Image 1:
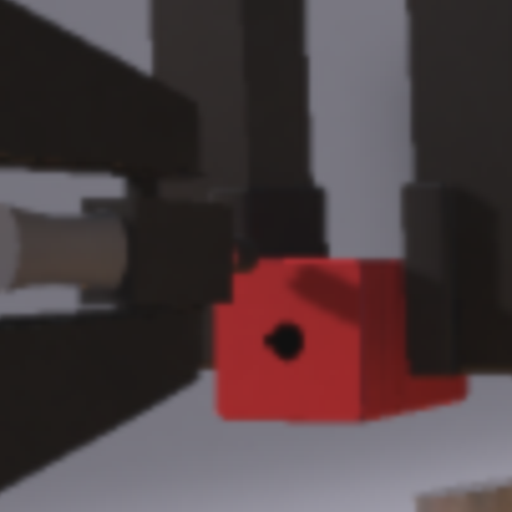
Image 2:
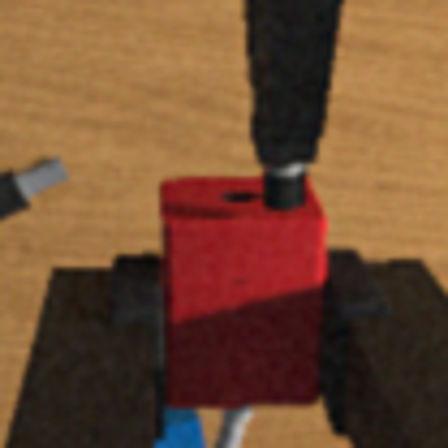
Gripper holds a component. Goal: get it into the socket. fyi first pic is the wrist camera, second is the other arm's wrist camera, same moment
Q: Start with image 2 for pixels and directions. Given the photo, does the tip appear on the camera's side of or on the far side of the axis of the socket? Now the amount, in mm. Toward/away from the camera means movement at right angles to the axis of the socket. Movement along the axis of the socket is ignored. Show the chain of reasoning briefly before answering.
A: Image 2: tip at [281, 205], socket at [238, 196]
Image 1: tip at [244, 255], socket at [287, 341]
Let g be the gap along the axis, d the offset away from image 2's camera, and s the offset to the right in image 2
s ≈ 4.9 mm
In image 2 it looks -1.0 mm out along the axis: 0.95 g + 0.31 d - 0.01 s = -1.0
In image 1 it looks -9.7 mm across the axis (down is positive): 0.98 d - 0.19 s = -9.7
Solving: g = 1.9 mm, d = -8.9 mm
Final answer: 8.9 mm to the camera's side
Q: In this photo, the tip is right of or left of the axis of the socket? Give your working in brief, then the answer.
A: Tip at [281, 205], socket at [238, 196]
Gap along the axis ≈ 1.9 mm
Pushed straight in, it lands at [280, 221]
Its miss has a component of 42.1 px right
Scale that way ≈ 8.58 px/mm
Offset = 42.1 / 8.58 = 4.9 mm
Final answer: Right
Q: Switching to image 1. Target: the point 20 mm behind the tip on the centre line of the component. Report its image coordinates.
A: [116, 251]
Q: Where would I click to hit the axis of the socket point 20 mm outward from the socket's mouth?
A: [164, 352]
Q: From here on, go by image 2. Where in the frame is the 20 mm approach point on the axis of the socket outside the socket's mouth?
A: [240, 26]
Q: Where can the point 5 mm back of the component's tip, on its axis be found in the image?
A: [282, 162]
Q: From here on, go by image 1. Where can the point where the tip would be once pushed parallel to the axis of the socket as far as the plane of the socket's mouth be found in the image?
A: [255, 255]
